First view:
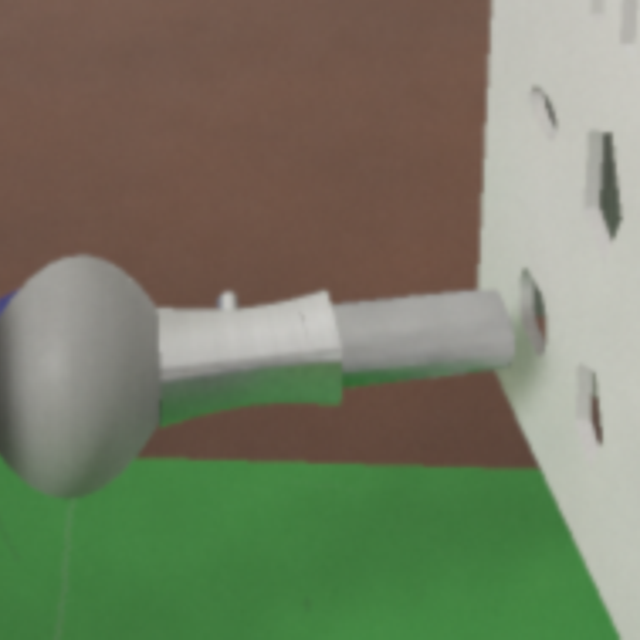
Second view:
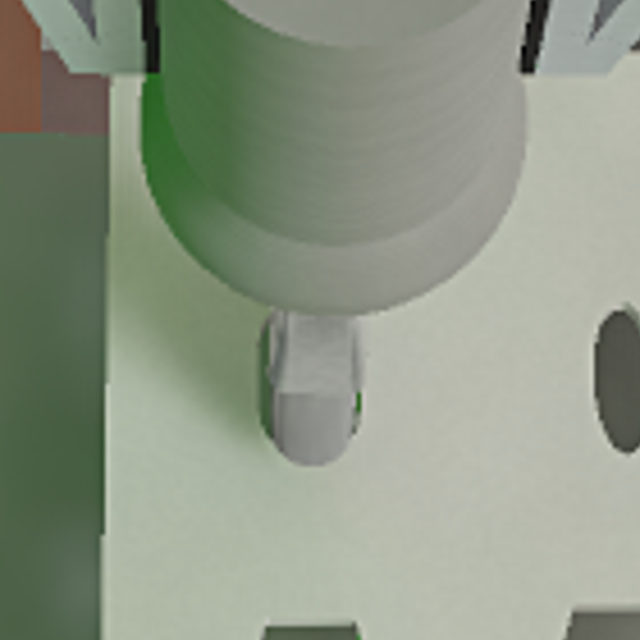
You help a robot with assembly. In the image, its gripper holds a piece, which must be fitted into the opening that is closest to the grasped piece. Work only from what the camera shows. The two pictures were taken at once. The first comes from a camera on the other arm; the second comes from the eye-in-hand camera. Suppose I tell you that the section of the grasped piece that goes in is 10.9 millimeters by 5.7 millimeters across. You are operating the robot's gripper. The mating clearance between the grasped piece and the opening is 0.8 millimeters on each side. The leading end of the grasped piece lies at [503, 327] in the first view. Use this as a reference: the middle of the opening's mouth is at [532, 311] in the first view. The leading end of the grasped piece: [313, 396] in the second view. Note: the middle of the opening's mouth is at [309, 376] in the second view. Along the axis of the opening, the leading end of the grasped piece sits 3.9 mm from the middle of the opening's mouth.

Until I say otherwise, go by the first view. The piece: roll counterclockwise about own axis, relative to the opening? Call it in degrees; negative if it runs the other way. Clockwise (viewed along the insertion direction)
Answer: -3
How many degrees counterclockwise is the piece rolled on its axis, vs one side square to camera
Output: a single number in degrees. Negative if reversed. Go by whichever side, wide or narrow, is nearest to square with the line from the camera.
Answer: -29
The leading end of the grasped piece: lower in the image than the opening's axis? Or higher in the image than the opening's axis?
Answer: lower
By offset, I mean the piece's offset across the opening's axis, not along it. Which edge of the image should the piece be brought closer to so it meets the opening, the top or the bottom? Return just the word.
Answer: top
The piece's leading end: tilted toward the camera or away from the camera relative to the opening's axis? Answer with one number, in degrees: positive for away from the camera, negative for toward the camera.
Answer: 0
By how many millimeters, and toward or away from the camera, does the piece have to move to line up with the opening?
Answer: 2.9 mm away from the camera.
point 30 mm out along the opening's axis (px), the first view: [239, 343]
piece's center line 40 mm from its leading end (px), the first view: [88, 373]
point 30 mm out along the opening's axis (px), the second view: [322, 189]
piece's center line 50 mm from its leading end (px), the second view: [339, 45]
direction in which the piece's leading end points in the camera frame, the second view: [0.00, 0.27, 0.96]
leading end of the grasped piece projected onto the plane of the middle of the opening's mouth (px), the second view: [311, 417]
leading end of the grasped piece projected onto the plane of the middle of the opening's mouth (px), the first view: [539, 323]
